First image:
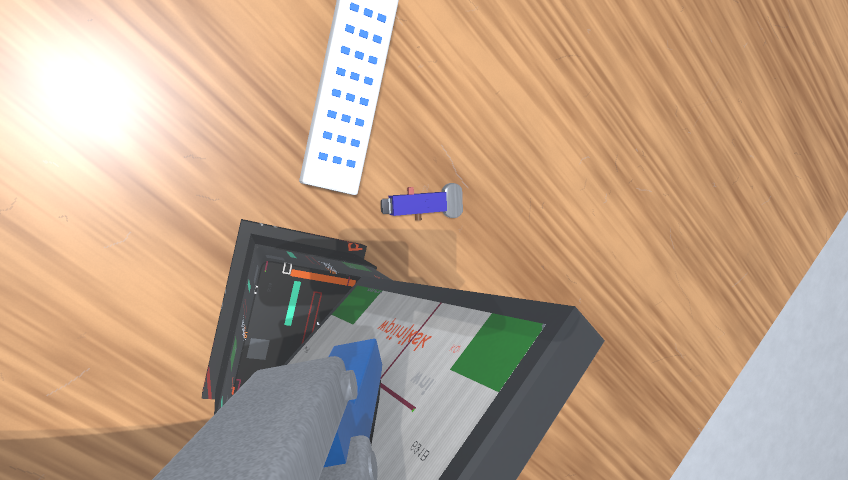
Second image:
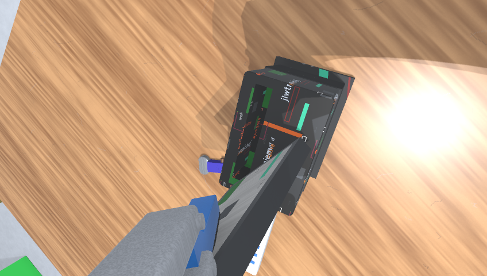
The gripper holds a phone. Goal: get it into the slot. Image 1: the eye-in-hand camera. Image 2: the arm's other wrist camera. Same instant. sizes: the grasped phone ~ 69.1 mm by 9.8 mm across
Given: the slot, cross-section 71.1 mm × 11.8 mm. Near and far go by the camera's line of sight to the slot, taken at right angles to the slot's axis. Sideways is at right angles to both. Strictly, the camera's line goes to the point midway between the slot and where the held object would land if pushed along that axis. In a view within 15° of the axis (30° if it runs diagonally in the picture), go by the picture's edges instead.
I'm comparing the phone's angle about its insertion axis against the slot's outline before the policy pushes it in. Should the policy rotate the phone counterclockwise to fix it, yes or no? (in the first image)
Yes.
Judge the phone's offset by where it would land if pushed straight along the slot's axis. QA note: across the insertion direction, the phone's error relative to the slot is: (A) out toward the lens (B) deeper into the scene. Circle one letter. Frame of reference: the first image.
A
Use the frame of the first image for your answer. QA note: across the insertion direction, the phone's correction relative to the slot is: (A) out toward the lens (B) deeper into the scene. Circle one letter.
B
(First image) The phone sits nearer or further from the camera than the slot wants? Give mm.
Nearer, 24 mm.
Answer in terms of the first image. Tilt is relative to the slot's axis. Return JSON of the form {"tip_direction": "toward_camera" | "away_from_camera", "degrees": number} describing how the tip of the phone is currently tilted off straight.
{"tip_direction": "away_from_camera", "degrees": 6}
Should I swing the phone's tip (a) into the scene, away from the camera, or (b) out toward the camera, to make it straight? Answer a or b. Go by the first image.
b
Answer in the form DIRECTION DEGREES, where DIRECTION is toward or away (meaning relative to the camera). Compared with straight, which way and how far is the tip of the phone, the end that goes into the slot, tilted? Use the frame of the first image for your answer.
away 6
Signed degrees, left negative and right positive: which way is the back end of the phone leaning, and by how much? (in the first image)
+6°
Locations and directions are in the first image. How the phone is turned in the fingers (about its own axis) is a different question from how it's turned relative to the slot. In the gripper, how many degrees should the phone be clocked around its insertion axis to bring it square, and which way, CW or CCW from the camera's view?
31° CW
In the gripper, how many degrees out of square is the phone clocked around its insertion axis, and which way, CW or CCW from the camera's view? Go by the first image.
31° CCW
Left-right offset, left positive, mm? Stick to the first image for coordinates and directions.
5 mm
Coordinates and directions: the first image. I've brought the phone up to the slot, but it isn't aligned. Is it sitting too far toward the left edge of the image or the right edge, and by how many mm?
The left edge, 5 mm
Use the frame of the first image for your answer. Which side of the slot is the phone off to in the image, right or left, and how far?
Left, 5 mm
